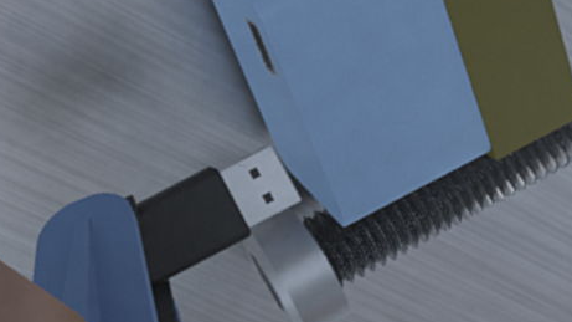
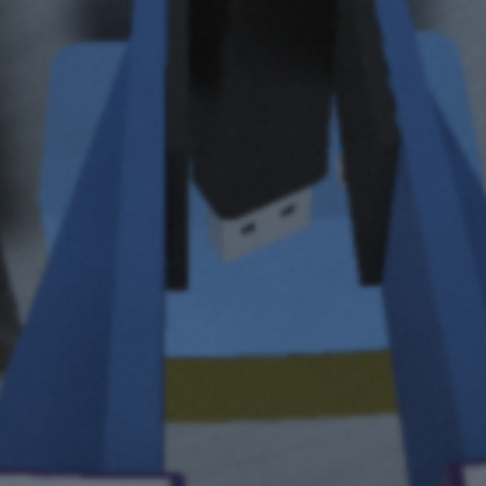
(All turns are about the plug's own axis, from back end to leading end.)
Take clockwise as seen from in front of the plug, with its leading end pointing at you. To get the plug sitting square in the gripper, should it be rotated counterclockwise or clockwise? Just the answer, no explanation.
Counterclockwise

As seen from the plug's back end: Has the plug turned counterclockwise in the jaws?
Yes

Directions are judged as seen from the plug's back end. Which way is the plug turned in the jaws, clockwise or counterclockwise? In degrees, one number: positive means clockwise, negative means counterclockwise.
-27

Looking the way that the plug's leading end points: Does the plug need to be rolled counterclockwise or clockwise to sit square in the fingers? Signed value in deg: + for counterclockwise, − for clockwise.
-27
